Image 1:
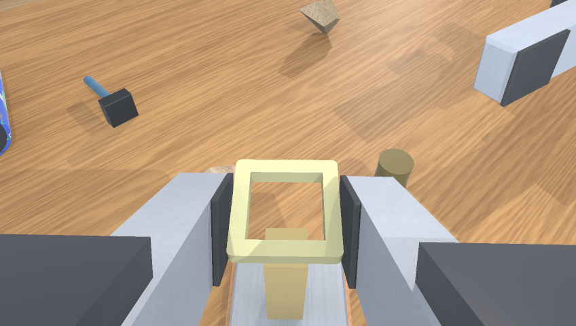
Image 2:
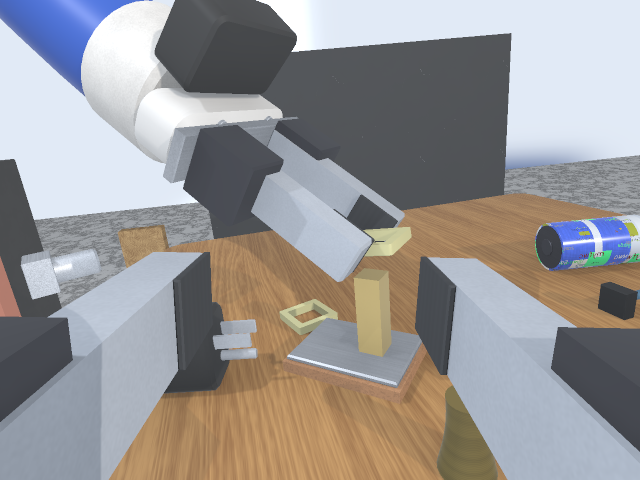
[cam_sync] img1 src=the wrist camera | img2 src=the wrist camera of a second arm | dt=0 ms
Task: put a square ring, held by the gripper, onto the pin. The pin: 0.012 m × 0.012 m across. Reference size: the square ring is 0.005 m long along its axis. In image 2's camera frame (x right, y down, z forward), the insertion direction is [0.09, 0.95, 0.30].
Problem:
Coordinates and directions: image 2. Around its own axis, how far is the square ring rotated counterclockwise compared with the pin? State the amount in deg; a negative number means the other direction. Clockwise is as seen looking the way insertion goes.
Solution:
0

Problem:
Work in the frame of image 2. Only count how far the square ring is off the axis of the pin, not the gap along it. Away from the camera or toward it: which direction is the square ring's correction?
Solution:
Away from the camera.

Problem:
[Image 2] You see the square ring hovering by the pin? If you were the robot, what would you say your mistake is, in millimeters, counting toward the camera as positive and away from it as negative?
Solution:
+0.7 mm

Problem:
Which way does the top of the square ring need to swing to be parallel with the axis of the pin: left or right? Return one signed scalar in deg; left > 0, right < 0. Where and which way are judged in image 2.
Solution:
-6

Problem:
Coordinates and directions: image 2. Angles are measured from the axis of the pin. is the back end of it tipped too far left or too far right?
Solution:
left

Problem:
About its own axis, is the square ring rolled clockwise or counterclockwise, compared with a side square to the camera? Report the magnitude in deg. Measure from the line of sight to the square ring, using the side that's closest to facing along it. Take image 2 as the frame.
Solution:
25° clockwise
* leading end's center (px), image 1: (286, 213)
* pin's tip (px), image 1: (286, 247)
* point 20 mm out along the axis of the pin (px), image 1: (286, 204)
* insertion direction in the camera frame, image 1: [-0.02, 0.67, 0.74]
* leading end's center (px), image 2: (374, 247)
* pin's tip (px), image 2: (371, 274)
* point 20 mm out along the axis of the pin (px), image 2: (368, 231)
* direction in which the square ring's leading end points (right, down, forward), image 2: [0.19, 0.96, 0.22]
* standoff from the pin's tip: 13.1 mm
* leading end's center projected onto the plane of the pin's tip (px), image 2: (375, 274)
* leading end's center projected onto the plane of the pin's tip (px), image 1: (285, 240)

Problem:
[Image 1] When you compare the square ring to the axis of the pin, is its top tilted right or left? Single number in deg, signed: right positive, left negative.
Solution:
-1
